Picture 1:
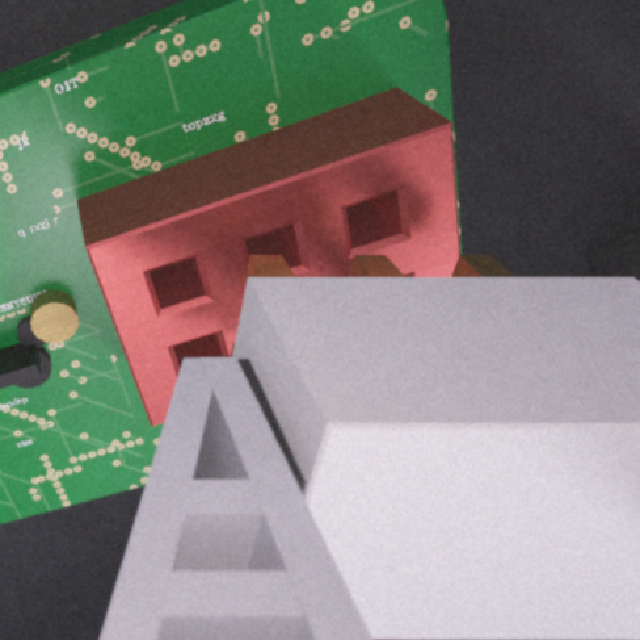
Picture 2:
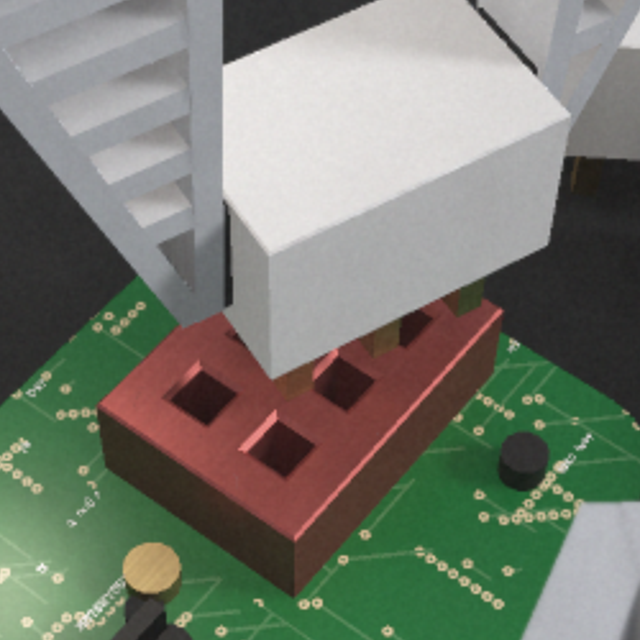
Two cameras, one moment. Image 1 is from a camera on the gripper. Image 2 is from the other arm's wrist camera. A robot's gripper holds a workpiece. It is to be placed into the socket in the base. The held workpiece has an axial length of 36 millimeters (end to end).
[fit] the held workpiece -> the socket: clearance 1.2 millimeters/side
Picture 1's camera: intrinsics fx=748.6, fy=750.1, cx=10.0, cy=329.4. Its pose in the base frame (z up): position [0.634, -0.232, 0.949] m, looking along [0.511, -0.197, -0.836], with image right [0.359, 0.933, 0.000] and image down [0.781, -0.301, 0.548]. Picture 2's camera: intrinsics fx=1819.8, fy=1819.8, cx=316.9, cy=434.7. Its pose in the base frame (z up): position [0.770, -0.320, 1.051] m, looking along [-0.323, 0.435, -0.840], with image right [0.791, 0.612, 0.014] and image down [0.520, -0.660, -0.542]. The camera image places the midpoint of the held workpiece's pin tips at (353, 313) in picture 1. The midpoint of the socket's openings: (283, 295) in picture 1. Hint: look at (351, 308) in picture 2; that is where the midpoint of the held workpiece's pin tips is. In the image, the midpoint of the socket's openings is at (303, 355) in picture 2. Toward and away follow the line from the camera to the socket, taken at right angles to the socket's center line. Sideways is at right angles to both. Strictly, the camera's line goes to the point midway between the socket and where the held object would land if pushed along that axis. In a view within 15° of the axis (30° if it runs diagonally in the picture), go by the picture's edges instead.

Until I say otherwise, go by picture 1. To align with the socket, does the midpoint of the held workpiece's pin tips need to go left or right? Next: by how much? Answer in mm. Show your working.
Leading end at (353, 313), socket at (283, 295)
Gap along the axis ≈ 4.6 mm
Pushed straight in, it lands at (339, 293)
Its miss has a component of 47.4 px right
Scale that way ≈ 8.47 px/mm
Offset = 47.4 / 8.47 = 5.6 mm
Final answer: left, 5.6 mm
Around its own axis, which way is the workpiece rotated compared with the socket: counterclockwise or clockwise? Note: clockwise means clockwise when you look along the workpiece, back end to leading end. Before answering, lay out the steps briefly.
Across its leading end, its midline runs from (238, 313) to (467, 313)
Matched to the socket, that would run from (239, 347) to (474, 276)
So it's rolled about 21° clockwise
Final answer: clockwise
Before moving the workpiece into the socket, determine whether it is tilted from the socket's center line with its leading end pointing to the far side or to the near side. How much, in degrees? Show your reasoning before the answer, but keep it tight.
If it were straight, the workpiece would be seen about 40° from end-on
It's seen about 39° from end-on
Its back end leans 40 - 39 = 1° to the near side, so its leading end points to the far side
Final answer: far side, 1°
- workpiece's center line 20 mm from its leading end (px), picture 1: (431, 420)
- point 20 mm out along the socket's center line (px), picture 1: (342, 393)
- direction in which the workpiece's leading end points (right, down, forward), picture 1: [0.00, -0.54, 0.84]
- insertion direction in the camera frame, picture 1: [0.00, -0.55, 0.84]
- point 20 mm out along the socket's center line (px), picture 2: (304, 253)
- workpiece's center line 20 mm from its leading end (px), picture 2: (356, 201)
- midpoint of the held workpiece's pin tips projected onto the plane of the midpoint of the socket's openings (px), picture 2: (350, 330)
